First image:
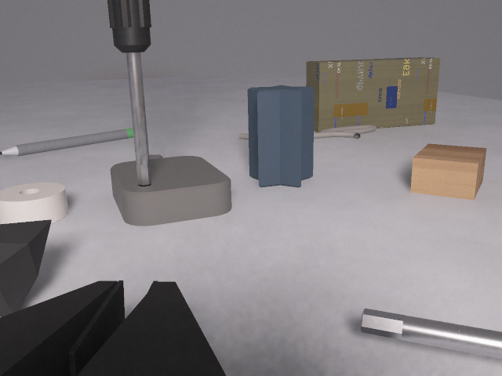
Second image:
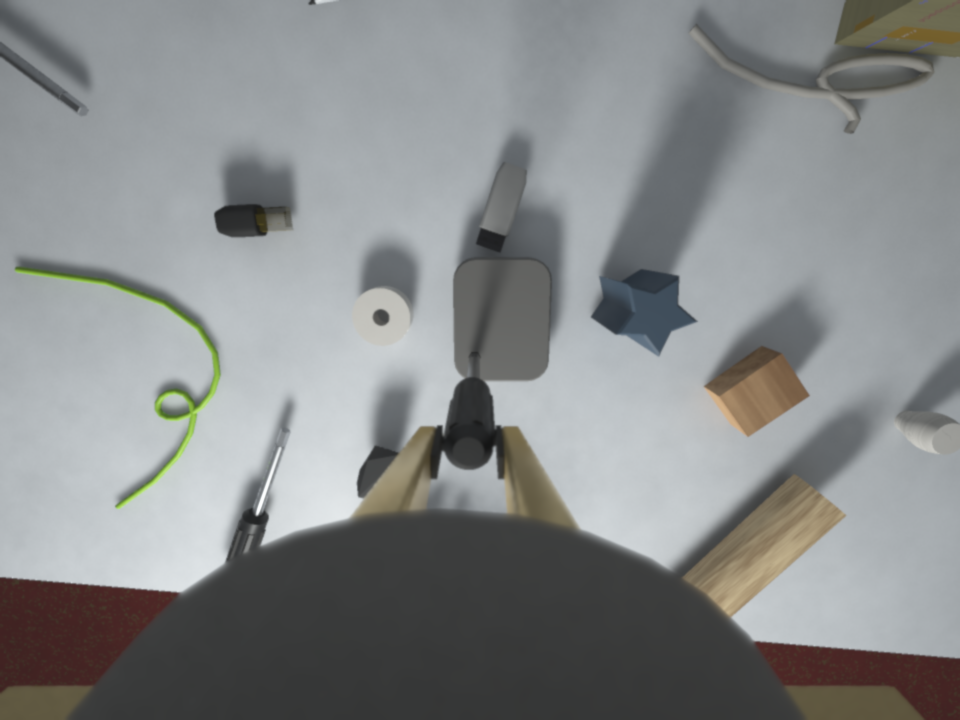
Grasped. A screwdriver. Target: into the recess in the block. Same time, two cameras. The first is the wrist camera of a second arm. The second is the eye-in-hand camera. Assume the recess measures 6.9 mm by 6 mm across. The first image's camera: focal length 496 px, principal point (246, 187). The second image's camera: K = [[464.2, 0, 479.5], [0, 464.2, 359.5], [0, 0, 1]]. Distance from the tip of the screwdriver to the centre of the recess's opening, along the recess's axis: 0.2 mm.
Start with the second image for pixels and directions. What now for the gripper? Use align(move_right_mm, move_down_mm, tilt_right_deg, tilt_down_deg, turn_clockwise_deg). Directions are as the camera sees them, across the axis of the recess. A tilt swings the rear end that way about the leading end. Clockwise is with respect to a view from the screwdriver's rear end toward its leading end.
align(0.0, 0.0, 0, 0, 0)
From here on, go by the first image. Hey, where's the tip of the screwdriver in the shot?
(144, 184)
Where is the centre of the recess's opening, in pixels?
(144, 184)
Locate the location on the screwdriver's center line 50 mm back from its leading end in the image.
(135, 72)
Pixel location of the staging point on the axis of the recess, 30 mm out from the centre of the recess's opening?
(139, 119)
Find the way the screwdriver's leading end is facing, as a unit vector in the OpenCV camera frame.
[0.02, 0.96, 0.29]
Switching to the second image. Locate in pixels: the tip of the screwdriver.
(474, 357)
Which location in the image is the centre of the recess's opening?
(474, 357)
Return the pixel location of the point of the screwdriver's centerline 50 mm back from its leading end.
(472, 386)
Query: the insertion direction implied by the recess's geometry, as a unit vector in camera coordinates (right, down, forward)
[0.00, -0.25, 0.97]
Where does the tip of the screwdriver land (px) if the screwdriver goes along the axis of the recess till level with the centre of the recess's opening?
(474, 357)
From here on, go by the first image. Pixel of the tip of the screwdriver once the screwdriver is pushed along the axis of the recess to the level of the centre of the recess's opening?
(144, 184)
